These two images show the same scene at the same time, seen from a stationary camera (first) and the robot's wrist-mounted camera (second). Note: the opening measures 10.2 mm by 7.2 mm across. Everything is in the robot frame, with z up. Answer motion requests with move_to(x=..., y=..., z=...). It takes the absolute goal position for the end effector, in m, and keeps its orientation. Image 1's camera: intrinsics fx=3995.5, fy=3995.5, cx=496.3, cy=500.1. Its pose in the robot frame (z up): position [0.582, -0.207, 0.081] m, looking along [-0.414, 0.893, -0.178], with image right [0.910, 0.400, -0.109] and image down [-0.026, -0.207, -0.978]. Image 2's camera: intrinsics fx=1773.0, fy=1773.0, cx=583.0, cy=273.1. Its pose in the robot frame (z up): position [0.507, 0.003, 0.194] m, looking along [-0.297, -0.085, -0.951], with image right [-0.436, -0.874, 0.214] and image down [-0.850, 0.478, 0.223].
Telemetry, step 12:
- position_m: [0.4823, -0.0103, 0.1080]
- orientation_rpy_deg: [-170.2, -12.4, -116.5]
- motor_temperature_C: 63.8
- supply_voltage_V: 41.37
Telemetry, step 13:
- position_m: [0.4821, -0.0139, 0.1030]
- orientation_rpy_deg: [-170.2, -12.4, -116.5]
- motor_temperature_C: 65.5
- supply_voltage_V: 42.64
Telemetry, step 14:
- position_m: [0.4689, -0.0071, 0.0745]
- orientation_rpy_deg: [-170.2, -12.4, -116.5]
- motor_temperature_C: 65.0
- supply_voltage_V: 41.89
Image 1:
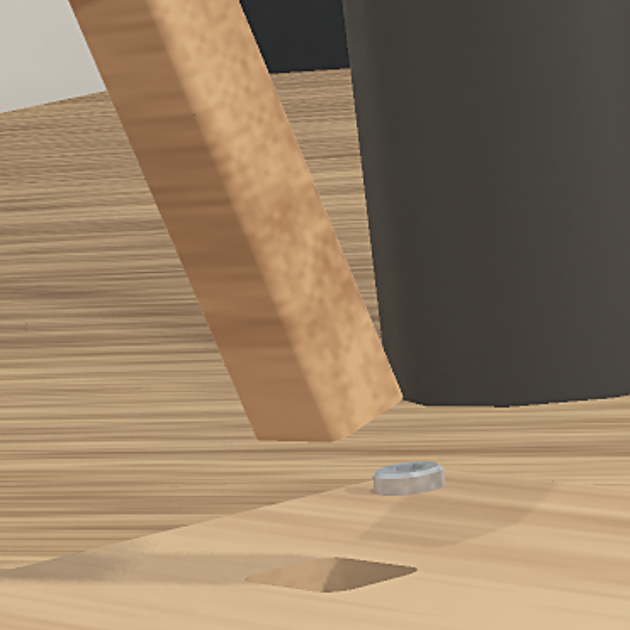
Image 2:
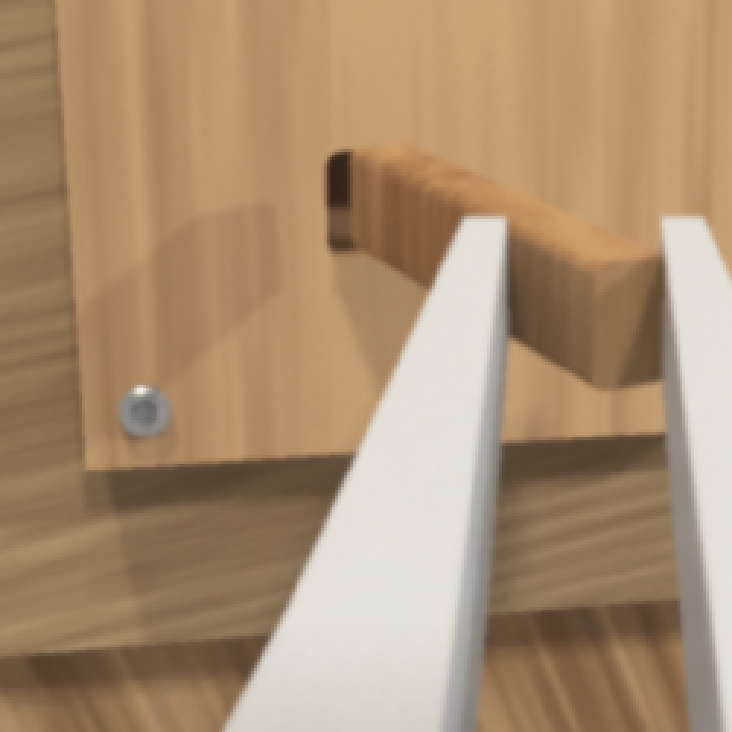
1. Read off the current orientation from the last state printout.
[-170.2, -12.4, -116.5]

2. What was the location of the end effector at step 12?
[0.4823, -0.0103, 0.1080]

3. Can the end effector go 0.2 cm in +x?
move_to(x=0.4709, y=-0.0071, z=0.0745)
